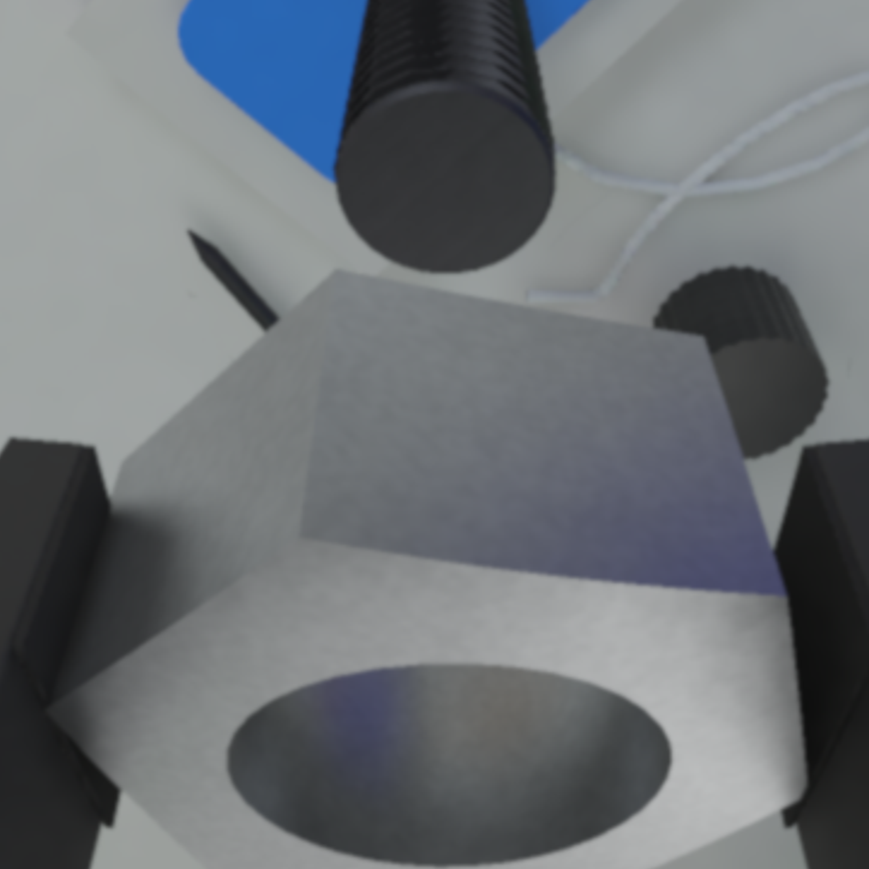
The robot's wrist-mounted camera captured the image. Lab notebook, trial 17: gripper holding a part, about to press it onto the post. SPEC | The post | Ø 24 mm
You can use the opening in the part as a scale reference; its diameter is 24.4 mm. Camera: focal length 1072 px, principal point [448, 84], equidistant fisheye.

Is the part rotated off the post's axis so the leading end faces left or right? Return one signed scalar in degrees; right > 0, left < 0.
0
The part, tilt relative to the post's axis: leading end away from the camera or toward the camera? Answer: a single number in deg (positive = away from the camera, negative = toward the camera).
0
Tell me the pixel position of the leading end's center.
[447, 522]
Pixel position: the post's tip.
[445, 186]
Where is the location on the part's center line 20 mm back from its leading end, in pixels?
[449, 776]
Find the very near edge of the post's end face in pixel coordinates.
[445, 91]
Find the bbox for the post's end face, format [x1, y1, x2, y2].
[341, 91, 549, 272]
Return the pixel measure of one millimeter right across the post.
9.7
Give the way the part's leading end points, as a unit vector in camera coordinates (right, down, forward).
[-0.01, -0.41, 0.91]
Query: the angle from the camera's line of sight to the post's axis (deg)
30°
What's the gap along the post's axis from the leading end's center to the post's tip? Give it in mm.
46.2 mm
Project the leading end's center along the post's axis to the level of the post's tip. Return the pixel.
[446, 186]
